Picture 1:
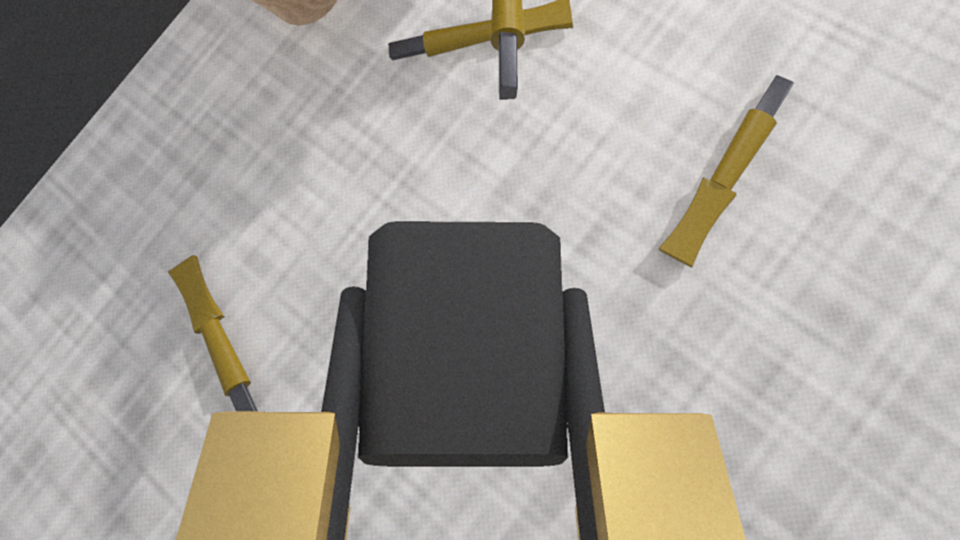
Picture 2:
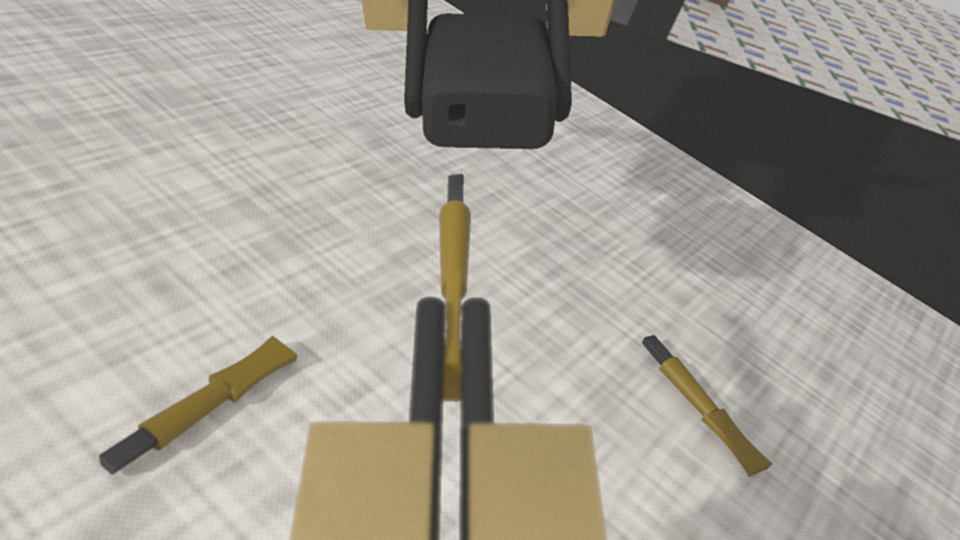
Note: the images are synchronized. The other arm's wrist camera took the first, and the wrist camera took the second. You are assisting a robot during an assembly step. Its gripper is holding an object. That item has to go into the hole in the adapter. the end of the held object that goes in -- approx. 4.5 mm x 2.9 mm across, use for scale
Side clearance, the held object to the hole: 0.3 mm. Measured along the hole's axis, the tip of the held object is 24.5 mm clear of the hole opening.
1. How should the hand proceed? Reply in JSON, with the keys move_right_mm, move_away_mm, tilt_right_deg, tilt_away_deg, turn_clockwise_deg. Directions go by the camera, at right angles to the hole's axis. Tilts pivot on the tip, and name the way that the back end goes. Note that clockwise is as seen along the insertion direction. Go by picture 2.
{"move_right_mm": 0.0, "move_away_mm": 0.1, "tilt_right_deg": 0, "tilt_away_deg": 0, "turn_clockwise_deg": 0}
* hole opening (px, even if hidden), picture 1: (510, 234)
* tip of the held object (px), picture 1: (508, 93)
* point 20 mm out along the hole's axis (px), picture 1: (508, 118)
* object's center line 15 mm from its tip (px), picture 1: (507, 15)
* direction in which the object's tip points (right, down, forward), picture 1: [0.00, 0.94, -0.34]
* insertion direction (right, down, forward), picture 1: [0.00, 0.94, -0.34]
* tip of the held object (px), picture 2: (455, 182)
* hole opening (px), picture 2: (456, 114)
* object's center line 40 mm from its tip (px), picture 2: (452, 339)
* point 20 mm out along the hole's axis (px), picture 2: (456, 169)
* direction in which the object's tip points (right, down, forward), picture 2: [-0.01, -0.66, 0.75]
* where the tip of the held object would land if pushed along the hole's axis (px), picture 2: (456, 113)
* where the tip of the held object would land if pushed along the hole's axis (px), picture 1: (510, 234)
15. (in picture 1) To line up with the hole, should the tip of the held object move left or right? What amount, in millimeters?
0.0 mm
